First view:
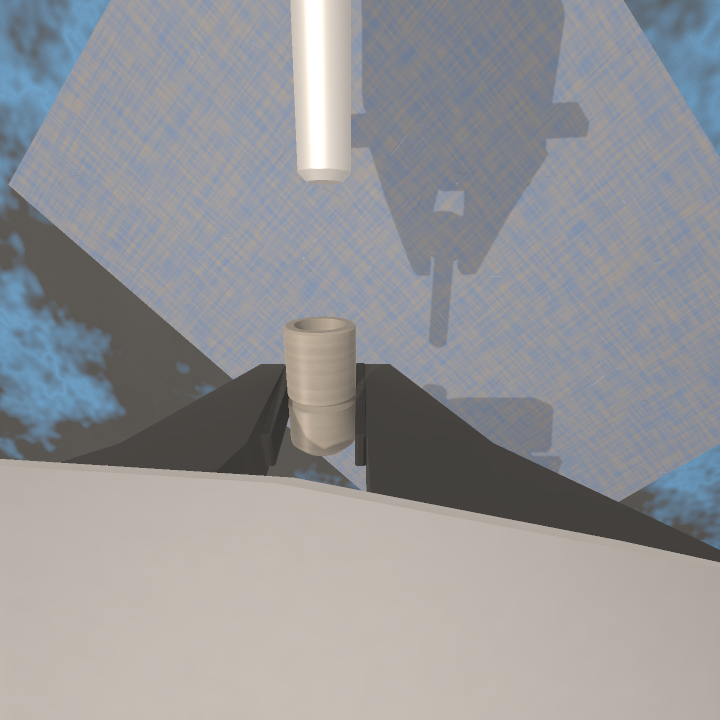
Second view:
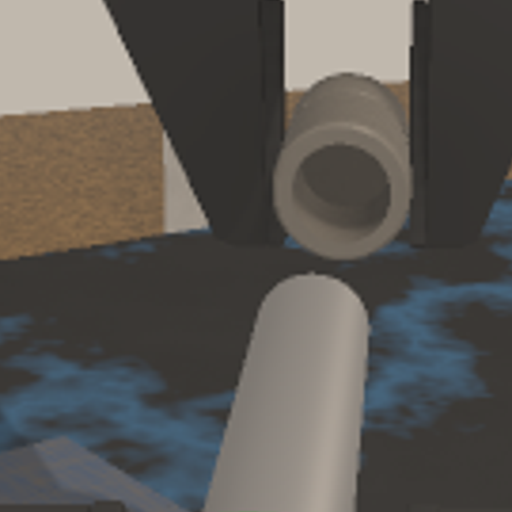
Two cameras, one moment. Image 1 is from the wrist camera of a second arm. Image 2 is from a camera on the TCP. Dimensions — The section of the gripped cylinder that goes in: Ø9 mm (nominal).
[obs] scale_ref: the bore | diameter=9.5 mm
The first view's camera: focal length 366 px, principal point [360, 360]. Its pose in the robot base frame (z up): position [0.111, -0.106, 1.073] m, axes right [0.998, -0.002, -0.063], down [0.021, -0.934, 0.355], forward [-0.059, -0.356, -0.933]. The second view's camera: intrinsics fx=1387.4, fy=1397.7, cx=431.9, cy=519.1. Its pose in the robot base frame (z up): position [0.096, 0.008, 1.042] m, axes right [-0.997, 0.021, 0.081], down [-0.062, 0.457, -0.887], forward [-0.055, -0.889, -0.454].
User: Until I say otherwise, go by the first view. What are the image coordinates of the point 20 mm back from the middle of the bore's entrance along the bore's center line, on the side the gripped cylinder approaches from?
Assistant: [315, 205]
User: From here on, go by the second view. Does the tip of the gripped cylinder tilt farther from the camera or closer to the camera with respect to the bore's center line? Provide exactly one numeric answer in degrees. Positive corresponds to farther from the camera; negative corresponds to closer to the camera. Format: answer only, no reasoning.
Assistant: 0
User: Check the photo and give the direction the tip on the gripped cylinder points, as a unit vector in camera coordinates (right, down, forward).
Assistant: [-0.01, -0.48, 0.87]
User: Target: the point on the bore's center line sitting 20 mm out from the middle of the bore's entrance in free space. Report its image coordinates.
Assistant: [332, 261]
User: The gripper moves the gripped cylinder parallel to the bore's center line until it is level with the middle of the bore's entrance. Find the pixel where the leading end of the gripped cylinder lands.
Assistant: [328, 232]
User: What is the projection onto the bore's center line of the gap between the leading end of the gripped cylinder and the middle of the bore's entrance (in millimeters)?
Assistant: 23.9
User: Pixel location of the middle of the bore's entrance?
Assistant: [341, 194]
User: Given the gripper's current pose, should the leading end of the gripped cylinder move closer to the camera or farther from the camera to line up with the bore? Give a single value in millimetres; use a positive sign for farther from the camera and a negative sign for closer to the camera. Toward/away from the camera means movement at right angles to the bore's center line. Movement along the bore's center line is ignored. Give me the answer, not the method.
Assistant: -3.9
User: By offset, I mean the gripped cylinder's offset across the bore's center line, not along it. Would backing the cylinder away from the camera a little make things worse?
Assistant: Yes
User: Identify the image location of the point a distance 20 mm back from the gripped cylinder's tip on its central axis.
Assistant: [295, 426]
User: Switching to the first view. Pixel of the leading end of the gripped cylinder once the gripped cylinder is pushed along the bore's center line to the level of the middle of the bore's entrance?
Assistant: [328, 319]
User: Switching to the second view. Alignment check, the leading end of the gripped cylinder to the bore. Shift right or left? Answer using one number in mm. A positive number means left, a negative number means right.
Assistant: -0.7
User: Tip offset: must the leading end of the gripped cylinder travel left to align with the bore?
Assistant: No
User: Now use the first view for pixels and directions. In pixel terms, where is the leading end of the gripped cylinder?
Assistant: [324, 182]
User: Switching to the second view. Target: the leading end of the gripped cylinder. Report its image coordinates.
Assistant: [314, 321]
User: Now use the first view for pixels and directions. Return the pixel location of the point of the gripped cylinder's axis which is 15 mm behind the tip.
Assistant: [322, 77]
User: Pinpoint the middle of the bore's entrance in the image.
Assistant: [319, 324]
